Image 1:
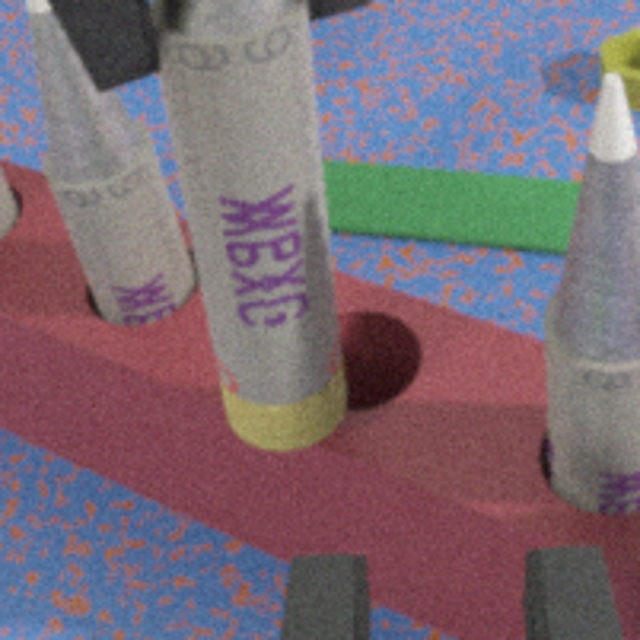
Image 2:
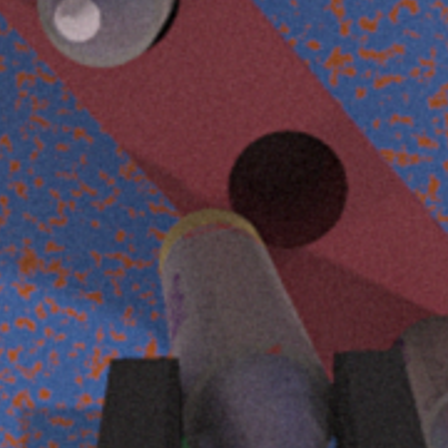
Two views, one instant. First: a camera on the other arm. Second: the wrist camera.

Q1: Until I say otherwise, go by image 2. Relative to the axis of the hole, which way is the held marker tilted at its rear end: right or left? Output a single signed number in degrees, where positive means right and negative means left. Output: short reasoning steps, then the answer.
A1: Leading end at x=211, y=258
50 mm back along its center line: x=242, y=359
If it were straight, that would be at x=209, y=362
The difference has a component of 33.1 px right
At about 7.83 px/mm, that's 33.1 / 7.83 = 4.2 mm
Its rear end leans asin(4.2 / 50) = 5° that way, so its leading end points left
=> 5

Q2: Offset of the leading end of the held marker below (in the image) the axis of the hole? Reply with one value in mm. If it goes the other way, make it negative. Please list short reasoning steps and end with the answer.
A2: Leading end at x=211, y=258, hole at x=287, y=190
Gap along the axis ≈ 6.7 mm
Pushed straight in, it lands at x=211, y=248
Its miss has a component of 57.9 px down in the image
Scale that way ≈ 5.65 px/mm
Offset = 57.9 / 5.65 = 10.2 mm
=> 10.2

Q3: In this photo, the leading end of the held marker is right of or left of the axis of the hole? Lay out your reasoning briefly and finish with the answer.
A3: Leading end at x=211, y=258, hole at x=287, y=190
Gap along the axis ≈ 6.7 mm
Pushed straight in, it lands at x=211, y=248
Its miss has a component of 76.2 px left
Scale that way ≈ 5.8 px/mm
Offset = 76.2 / 5.8 = 13.1 mm
=> Left
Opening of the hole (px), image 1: x=356, y=360
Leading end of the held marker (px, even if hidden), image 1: x=287, y=407
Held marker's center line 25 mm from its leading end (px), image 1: x=267, y=285
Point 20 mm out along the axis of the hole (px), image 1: x=336, y=270
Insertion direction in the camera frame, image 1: [0.09, 0.60, 0.79]
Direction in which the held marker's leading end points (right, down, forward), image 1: [0.01, 0.63, 0.77]
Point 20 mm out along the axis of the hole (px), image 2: x=295, y=216
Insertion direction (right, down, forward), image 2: [-0.03, -0.26, 0.97]
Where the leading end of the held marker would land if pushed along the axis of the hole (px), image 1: x=295, y=435

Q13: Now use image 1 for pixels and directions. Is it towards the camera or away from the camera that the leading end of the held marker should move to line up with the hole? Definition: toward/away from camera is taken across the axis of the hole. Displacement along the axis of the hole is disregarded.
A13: Away
